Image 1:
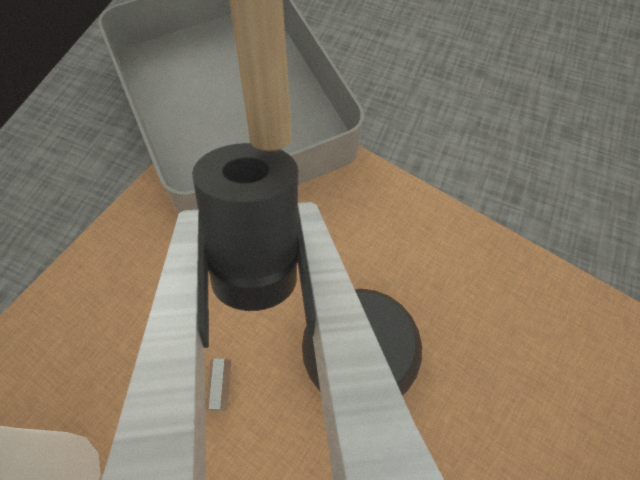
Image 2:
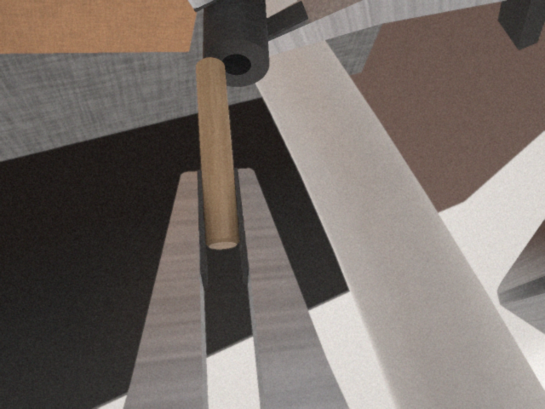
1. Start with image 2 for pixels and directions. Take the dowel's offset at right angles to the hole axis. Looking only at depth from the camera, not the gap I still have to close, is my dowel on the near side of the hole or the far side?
It's on the near side.

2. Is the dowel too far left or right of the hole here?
left

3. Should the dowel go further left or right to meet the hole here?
right

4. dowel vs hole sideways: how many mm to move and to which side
5.7 mm, right

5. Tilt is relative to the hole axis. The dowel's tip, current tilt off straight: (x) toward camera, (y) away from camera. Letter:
x

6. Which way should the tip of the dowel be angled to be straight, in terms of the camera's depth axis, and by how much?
Away from the camera, 3°

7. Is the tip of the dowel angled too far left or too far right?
Too far left
